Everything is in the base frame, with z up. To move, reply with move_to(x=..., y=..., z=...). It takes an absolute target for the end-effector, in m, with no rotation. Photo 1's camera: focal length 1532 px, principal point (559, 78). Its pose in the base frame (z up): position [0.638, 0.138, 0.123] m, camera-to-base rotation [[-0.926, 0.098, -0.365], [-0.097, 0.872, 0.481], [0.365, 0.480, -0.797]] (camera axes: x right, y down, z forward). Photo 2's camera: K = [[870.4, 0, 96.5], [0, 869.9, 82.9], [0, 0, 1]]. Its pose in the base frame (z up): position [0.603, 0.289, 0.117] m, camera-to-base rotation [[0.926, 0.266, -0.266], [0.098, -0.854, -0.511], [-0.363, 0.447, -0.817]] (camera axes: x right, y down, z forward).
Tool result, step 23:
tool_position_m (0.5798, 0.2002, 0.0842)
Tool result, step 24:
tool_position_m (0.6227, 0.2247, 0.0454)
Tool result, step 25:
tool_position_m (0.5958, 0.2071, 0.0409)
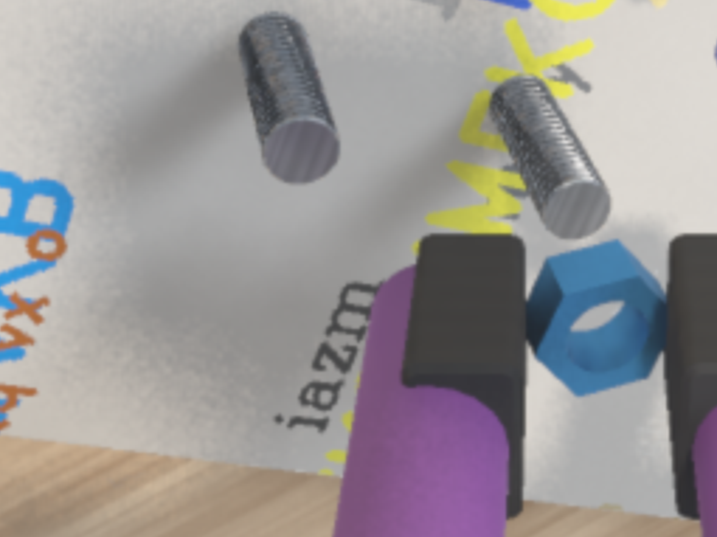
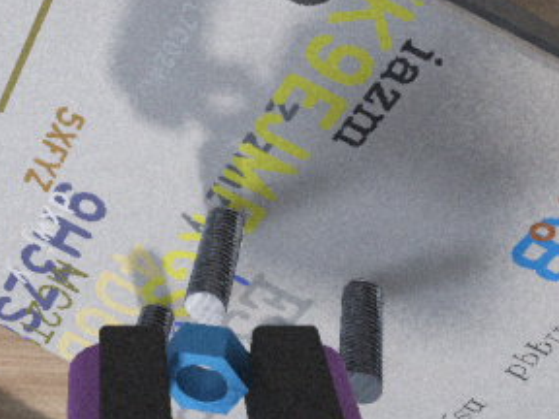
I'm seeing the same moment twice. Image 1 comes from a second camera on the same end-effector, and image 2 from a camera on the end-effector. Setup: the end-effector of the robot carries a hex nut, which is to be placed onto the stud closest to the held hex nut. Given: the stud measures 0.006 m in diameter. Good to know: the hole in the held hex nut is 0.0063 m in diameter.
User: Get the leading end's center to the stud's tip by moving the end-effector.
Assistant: move_to(x=0.5932, y=0.2054, z=0.0323)

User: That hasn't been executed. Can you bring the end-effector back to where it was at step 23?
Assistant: move_to(x=0.5798, y=0.2002, z=0.0842)
